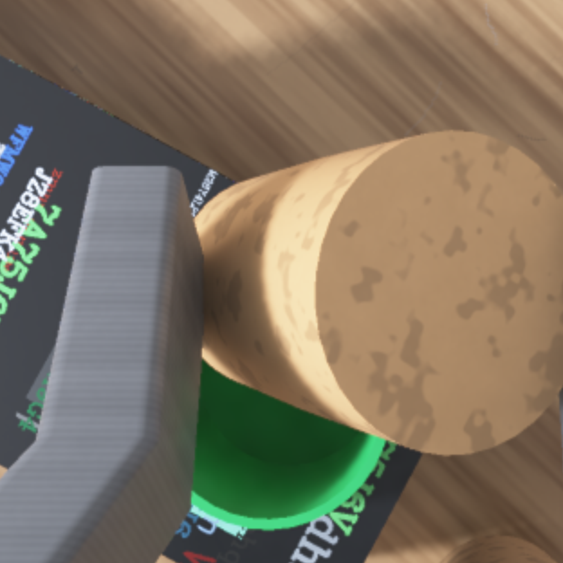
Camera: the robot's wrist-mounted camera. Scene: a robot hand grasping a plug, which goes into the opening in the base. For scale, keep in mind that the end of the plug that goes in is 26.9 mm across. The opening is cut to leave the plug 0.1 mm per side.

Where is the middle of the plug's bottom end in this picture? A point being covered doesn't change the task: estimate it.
(274, 281)
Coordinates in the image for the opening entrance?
(267, 404)
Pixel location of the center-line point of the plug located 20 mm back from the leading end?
(355, 285)
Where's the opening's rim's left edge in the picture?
(154, 404)
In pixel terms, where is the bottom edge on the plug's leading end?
(273, 386)
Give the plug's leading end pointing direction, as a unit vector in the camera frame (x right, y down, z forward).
[-0.48, 0.04, 0.87]
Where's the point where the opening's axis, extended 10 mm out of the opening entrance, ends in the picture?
(259, 414)
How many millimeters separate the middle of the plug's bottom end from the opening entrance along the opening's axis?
Hard to tell from nearly end-on: roughly 0 to 13 mm. A look from the side would settle it.
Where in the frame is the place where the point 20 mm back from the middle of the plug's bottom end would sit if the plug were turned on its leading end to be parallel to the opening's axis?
(258, 285)
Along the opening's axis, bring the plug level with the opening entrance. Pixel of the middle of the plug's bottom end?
(279, 280)
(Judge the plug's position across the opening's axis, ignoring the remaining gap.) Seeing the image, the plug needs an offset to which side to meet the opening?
The left
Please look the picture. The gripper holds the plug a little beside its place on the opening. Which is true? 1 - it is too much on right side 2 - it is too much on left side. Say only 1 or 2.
1
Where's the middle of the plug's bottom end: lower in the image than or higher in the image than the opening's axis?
Higher
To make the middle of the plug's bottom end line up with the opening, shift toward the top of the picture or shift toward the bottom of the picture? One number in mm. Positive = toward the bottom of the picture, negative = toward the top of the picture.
14.9
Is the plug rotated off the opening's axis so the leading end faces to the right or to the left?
Left
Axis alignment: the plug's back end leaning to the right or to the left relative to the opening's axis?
Right
